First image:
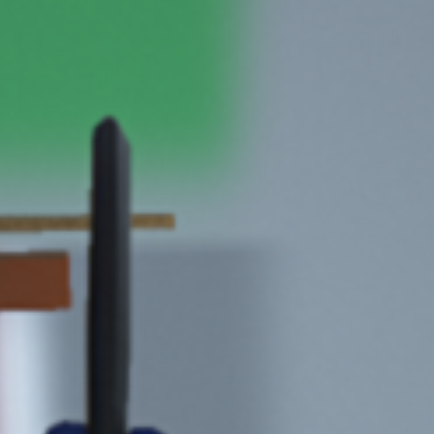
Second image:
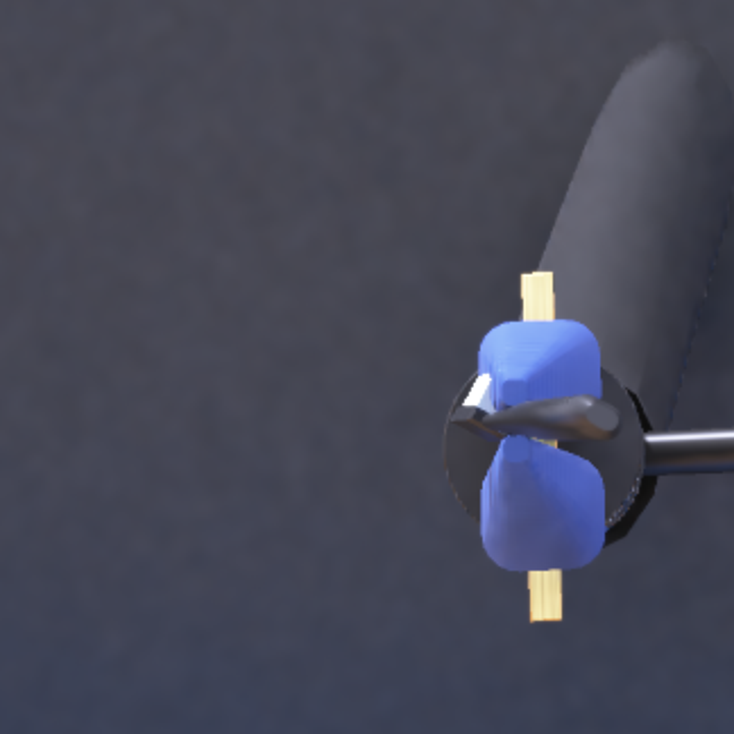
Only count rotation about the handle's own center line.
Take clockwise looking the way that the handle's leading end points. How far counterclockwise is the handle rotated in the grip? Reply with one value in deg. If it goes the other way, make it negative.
29

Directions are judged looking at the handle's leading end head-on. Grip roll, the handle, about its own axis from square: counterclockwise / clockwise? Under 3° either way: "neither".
Clockwise

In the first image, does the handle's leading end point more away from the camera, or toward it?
Away

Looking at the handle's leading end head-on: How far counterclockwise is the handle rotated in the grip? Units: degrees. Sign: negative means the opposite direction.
-29
